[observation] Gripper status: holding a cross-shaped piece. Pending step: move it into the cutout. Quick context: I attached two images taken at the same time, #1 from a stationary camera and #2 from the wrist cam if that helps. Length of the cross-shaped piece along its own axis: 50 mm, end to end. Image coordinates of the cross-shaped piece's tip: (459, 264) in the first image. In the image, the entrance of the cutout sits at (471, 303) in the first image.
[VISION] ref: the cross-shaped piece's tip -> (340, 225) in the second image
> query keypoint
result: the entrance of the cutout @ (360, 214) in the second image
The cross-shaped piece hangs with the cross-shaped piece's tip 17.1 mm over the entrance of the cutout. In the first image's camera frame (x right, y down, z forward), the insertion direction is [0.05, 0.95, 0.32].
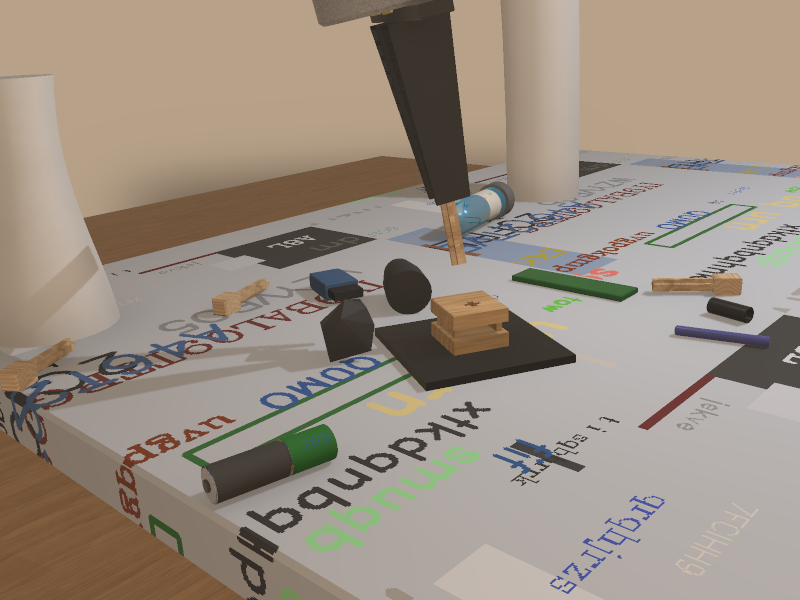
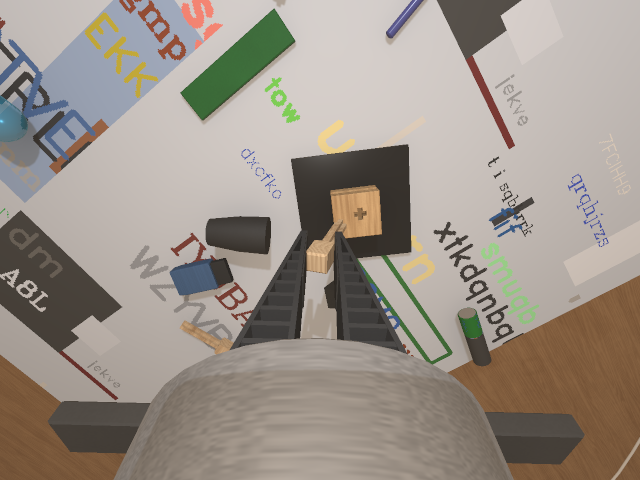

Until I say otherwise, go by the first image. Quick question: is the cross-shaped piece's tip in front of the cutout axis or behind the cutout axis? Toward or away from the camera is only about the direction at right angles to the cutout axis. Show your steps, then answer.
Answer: The first image: tip at (459, 264), cutout at (471, 303)
The second image: tip at (340, 225), cutout at (360, 214)
Let g be the gap along the axis, d the offset away from the first image's camera, and s the offset to the right in the first image
s ≈ -5.8 mm
In the first image it looks 20.2 mm out along the axis: 0.95 g + 0.32 d = 20.2
In the second image it looks -13.4 mm across the axis (right is positive): -0.77 d + 0.64 s = -13.4
Solving: g = 17.0 mm, d = 12.6 mm
=> behind
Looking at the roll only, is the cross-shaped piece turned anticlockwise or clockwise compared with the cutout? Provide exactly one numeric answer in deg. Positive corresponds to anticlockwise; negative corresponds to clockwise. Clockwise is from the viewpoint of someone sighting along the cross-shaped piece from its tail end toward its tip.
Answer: -9
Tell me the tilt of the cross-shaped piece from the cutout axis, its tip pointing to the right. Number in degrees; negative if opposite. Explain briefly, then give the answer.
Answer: Tip at (459, 264)
30 mm back along its center line: (448, 206)
If it were straight, that would be at (457, 206)
The difference has a component of 9.7 px to the left
At about 1.99 px/mm, that's 9.7 / 1.99 = 4.9 mm
Its tail end leans asin(4.9 / 30) = 9° that way, so its tip points to the right
=> 9
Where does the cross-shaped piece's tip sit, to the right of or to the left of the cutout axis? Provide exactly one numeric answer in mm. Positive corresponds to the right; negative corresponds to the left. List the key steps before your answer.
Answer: Tip at (459, 264), cutout at (471, 303)
Gap along the axis ≈ 17.1 mm
Pushed straight in, it lands at (460, 296)
Its miss has a component of 11.4 px to the left
Scale that way ≈ 1.97 px/mm
Offset = 11.4 / 1.97 = 5.8 mm
=> -5.8
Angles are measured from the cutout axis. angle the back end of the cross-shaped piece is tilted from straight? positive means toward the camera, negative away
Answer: -14°
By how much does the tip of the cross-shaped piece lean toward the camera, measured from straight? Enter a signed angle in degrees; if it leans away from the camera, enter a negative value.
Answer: 14°
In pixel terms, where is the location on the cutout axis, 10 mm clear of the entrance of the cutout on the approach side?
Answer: (471, 284)
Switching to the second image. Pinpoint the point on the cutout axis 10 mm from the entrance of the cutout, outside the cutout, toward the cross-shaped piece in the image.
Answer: (362, 218)
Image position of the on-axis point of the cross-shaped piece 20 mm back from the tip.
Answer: (332, 238)
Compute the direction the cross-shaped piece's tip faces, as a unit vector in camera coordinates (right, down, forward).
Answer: [0.29, -0.42, 0.86]
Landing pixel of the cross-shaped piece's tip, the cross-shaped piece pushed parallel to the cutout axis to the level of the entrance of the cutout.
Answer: (339, 217)
